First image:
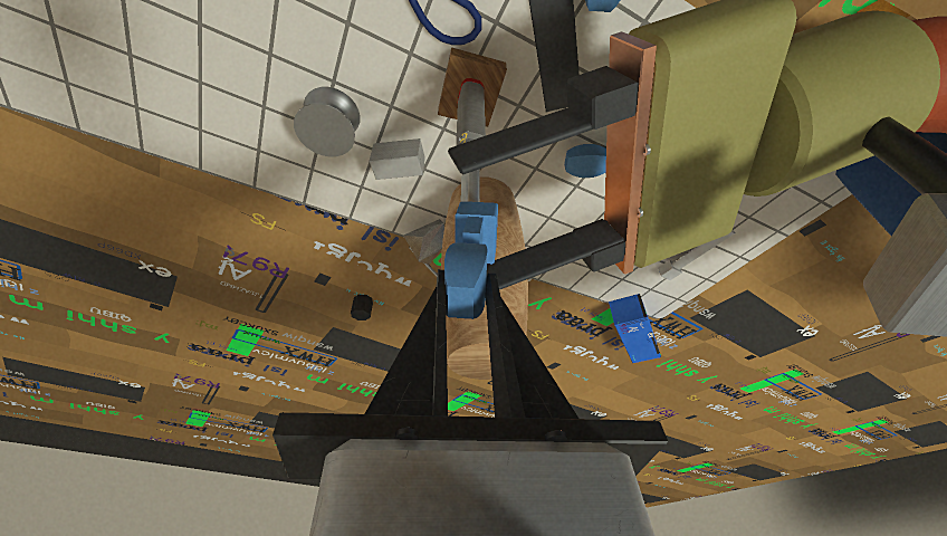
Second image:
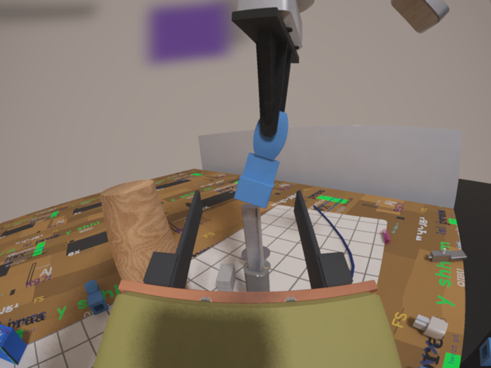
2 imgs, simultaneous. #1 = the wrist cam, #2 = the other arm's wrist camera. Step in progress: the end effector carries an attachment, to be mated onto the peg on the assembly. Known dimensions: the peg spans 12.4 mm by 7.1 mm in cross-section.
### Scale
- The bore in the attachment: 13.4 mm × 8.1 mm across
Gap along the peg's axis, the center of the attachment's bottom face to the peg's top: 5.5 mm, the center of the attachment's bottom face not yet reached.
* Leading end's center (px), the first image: (478, 225)
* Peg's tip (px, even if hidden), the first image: (469, 220)
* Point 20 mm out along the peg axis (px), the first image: (469, 252)
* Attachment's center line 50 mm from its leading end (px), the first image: (465, 283)
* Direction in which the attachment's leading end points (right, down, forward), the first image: [0.10, -0.49, 0.86]
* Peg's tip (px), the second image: (250, 206)
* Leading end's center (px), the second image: (251, 200)
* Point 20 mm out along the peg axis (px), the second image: (247, 178)
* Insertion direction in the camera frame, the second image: [0.09, 0.96, 0.25]
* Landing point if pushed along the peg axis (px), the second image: (252, 208)
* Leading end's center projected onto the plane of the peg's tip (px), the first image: (478, 216)
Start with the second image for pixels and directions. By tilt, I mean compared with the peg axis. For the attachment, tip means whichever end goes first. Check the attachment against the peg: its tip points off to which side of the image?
Left
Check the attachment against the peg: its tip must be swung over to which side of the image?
Right
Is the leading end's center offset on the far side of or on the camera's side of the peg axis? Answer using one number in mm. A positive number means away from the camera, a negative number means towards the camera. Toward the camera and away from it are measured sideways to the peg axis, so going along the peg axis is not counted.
-4.2
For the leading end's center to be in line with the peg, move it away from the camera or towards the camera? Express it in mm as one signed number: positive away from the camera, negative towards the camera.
4.2
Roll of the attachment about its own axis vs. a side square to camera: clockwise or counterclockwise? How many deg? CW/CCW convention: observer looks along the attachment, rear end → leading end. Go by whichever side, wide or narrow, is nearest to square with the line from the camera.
Clockwise, 5 degrees
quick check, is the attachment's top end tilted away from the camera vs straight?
yes
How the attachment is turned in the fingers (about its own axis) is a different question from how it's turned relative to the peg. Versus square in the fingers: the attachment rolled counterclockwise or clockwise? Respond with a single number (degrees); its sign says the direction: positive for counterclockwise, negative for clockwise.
7
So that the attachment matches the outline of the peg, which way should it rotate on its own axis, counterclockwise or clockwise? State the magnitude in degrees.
Clockwise, 15 degrees
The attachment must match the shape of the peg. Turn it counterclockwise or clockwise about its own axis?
Clockwise
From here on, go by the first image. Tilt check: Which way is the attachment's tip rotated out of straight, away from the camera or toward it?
The tip is rotated 20° away from the camera.
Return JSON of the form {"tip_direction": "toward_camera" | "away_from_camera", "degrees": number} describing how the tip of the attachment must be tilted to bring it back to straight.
{"tip_direction": "toward_camera", "degrees": 20}
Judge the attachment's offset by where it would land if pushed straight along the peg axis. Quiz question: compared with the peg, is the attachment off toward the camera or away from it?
Toward it
